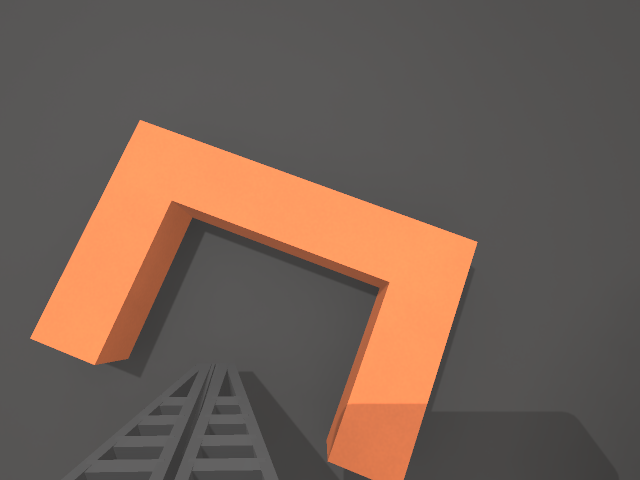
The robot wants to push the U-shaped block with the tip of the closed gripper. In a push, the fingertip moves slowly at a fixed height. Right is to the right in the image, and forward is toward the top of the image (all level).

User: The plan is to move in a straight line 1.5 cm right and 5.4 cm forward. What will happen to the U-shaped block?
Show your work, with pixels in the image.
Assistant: The push goes from (218, 379) to (284, 172).
In the image, it goes mostly up.
The center of mass is at (273, 266).
The push's line passes left of the center of mass.
Pushing up, left of the center of mass, turns it clockwise.
Answer: It slides, and turns clockwise by about 5° (seen from above).

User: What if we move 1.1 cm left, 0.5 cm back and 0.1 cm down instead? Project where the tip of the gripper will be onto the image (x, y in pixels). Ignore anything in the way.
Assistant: (174, 397)

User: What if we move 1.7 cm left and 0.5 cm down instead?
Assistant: (157, 375)
